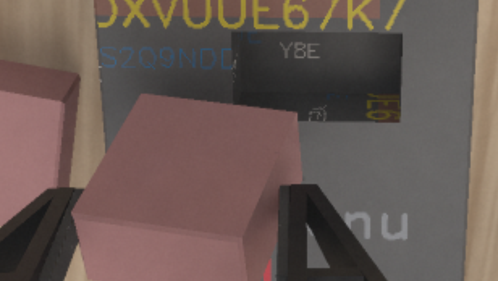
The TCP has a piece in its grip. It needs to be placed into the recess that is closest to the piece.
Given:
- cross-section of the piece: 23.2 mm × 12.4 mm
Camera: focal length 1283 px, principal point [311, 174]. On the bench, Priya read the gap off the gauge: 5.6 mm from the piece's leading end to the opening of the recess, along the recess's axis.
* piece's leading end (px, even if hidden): [223, 134]
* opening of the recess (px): [316, 77]
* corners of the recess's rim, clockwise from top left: [230, 31], [402, 32], [400, 122], [233, 120]
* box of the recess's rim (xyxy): [230, 31, 402, 122]
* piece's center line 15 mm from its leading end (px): [189, 202]
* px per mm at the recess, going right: 6.9
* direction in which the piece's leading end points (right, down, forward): [0.26, -0.65, 0.72]
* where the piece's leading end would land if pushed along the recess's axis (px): [227, 119]
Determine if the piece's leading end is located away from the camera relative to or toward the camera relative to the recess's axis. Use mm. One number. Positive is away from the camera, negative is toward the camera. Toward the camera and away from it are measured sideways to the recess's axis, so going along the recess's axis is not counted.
9
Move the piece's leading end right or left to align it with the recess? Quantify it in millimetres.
right, 12 mm
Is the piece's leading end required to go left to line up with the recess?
no
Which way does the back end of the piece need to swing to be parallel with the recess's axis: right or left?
right
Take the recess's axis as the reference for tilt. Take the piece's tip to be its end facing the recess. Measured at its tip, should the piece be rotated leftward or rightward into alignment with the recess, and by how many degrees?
Leftward, 9°
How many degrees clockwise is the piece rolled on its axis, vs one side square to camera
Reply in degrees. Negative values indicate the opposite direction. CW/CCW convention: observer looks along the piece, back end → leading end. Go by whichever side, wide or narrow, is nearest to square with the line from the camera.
-26
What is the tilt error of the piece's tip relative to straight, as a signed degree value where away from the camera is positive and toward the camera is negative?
-19°
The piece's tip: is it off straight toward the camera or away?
Toward, by 19°.
